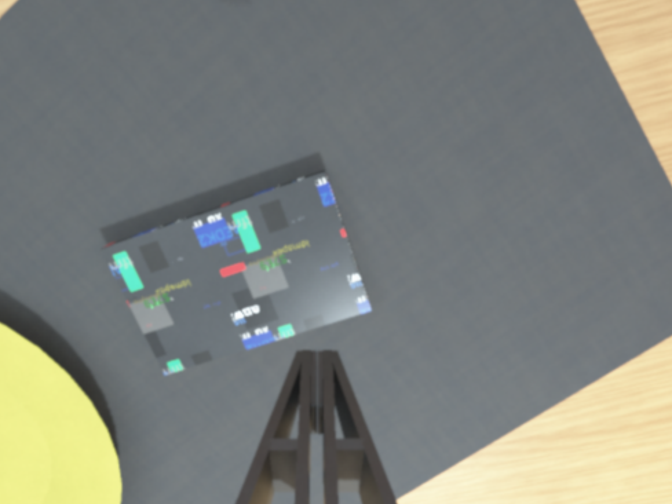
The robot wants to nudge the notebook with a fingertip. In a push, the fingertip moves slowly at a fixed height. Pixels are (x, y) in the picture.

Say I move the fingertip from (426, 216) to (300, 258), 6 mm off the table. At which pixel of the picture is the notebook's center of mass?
(240, 277)

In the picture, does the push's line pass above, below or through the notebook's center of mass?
Through it

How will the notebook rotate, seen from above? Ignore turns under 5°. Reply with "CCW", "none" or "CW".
none
